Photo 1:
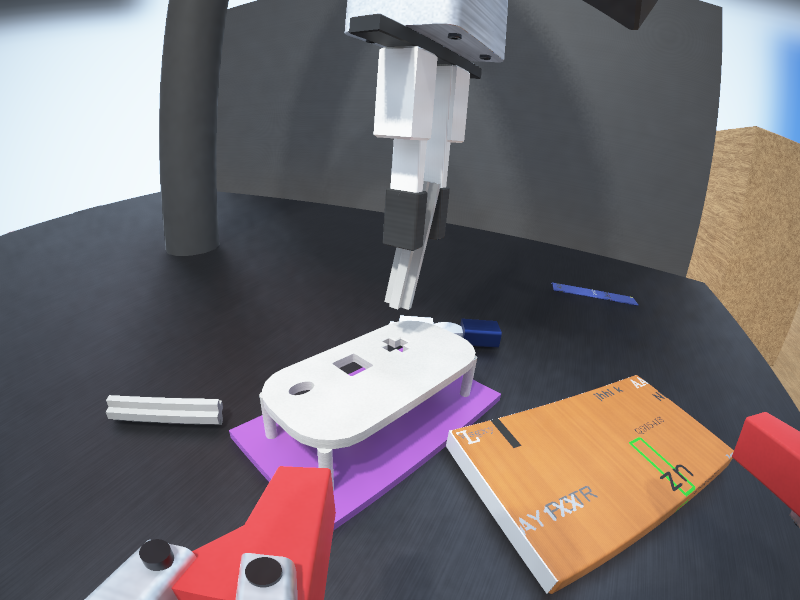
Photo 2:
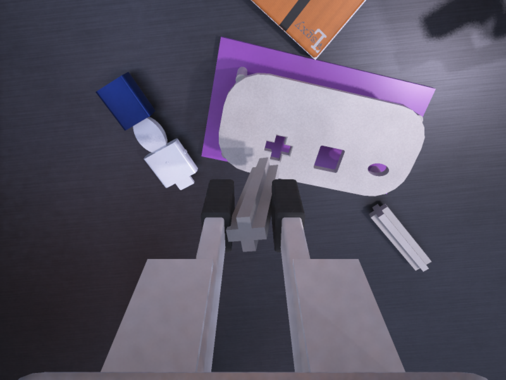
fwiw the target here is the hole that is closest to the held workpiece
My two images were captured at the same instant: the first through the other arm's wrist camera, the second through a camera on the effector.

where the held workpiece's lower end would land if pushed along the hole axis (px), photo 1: [395, 336]
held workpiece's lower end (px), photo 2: [265, 170]
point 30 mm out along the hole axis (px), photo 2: [282, 175]
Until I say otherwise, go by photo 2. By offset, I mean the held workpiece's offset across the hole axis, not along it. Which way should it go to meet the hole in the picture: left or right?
Right
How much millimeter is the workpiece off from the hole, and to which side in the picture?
7 mm to the left
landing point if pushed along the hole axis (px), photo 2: [264, 156]
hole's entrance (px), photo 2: [278, 148]
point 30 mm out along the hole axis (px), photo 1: [400, 282]
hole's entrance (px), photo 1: [395, 344]
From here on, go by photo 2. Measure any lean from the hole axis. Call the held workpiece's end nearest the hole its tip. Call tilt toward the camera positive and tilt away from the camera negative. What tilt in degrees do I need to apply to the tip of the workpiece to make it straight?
+6°
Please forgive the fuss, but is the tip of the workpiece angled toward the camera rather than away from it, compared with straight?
No
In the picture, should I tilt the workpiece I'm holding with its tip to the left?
Yes
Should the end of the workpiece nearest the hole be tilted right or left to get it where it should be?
left
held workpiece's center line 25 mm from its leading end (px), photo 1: [410, 251]
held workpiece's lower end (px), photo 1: [397, 304]
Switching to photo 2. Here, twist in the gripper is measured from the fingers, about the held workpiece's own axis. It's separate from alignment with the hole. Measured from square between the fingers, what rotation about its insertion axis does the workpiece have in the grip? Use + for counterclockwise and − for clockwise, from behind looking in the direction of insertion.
9°
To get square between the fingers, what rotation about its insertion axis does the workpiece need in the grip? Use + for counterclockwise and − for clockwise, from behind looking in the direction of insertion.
-9°
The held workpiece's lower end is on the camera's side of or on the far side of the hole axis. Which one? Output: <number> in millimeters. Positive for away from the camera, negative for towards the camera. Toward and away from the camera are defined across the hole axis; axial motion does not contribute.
3
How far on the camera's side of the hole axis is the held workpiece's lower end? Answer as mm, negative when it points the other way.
-3
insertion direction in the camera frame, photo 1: [-0.07, 0.91, 0.41]
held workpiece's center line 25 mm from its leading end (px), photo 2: [259, 192]
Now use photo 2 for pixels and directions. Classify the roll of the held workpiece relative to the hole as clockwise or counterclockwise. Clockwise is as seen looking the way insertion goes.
counterclockwise
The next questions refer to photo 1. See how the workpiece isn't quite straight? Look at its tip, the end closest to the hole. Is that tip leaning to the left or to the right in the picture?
Left
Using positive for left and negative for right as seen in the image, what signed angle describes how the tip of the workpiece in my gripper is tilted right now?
8°
